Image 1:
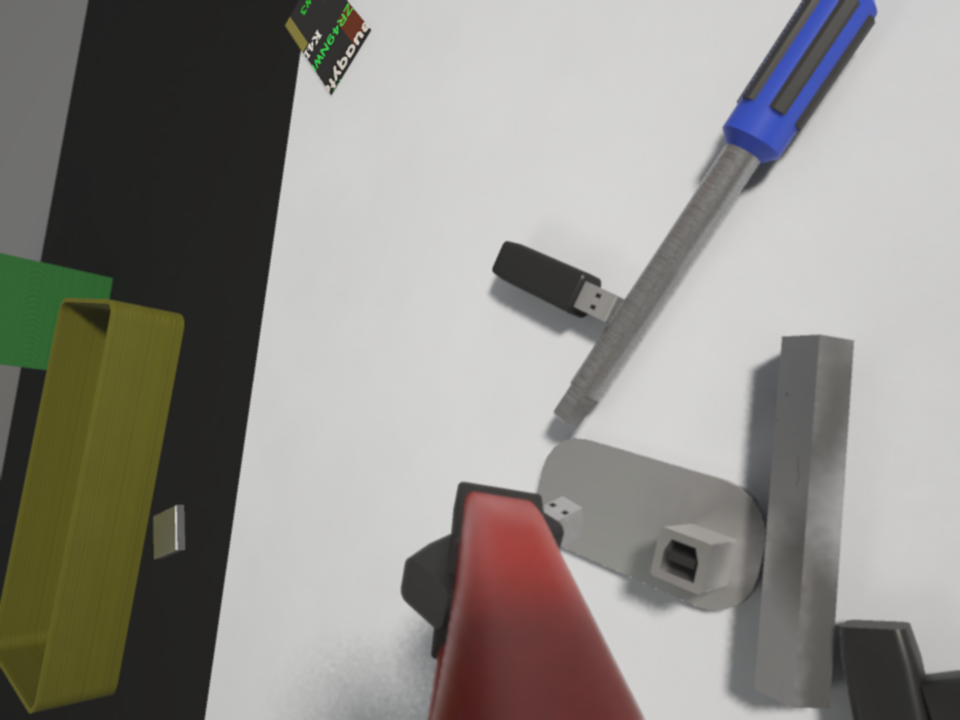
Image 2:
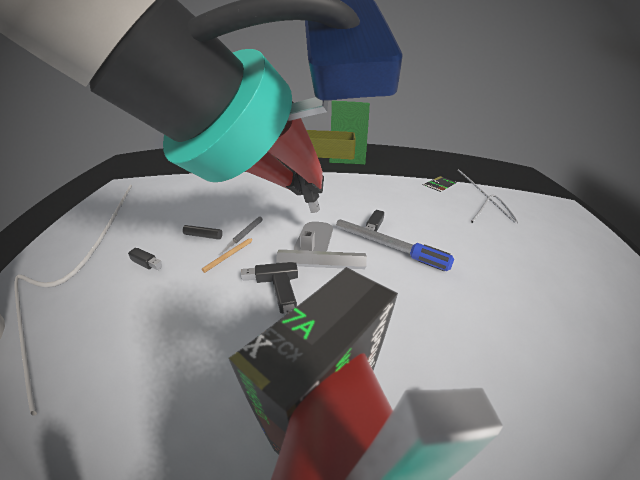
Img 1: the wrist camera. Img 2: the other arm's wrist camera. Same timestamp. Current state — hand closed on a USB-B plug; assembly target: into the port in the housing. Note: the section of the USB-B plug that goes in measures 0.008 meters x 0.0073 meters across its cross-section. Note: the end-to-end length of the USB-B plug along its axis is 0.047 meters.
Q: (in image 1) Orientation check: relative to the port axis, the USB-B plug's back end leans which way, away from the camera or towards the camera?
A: away

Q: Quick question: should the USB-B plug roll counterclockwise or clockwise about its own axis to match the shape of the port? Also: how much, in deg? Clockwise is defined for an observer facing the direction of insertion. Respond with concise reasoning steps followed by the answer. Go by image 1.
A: Across its tip, its midline runs from x=556, y=506 to x=583, y=523
Matched to the port, that would run from x=555, y=509 to x=583, y=520
So it's rolled about 11° clockwise
=> counterclockwise, 11 degrees

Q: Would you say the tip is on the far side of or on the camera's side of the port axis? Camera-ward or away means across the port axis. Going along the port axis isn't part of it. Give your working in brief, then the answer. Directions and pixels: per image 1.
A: Image 1: tip at x=569, y=514, port at x=680, y=559
Image 2: tip at x=315, y=210, port at x=307, y=233
Let g be the gap along the axis, d the offset away from image 1's camera, and s the offset downward in image 1
s ≈ -12.7 mm
In image 1 it looks 21.5 mm out along the axis: 0.41 g + 0.91 d + 0.09 s = 21.5
In image 2 it looks 21.7 mm out along the axis: 0.85 g + 0.51 d - 0.12 s = 21.7
Solving: g = 12.1 mm, d = 19.4 mm
=> far side

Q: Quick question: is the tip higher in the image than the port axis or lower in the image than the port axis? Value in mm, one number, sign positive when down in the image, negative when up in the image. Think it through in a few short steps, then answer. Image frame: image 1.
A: Tip at x=569, y=514, port at x=680, y=559
Gap along the axis ≈ 12.0 mm
Pushed straight in, it lands at x=595, y=513
Its miss has a component of 56.3 px up in the image
Scale that way ≈ 4.42 px/mm
Offset = 56.3 / 4.42 = 12.7 mm
=> -12.7

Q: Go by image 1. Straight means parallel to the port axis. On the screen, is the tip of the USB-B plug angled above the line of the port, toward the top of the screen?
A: Yes

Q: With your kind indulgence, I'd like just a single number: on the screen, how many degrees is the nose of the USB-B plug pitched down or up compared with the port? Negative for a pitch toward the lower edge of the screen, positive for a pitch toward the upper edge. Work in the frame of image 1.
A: +15°
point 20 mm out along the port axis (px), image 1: x=638, y=568
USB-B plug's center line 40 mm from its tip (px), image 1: x=448, y=579
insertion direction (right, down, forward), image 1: [0.65, 0.15, 0.75]
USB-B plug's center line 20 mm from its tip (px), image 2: x=310, y=192
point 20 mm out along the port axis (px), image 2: x=307, y=214
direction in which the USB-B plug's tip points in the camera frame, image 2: [0.25, 0.83, 0.50]
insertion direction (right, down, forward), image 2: [-0.02, 0.84, 0.55]
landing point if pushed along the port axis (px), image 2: x=315, y=221
